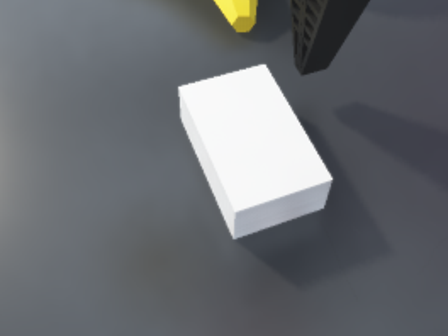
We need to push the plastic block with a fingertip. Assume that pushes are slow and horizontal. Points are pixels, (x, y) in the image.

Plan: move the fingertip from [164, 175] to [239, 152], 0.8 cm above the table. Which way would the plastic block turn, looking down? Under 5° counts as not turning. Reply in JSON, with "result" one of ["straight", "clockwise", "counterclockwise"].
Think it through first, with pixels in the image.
In the image, it goes mostly right.
The center of mass is at [250, 146].
The push's line passes through the center of mass.
Pushing right, through the center of mass, slides it with almost no turn.
Answer: {"result": "straight"}
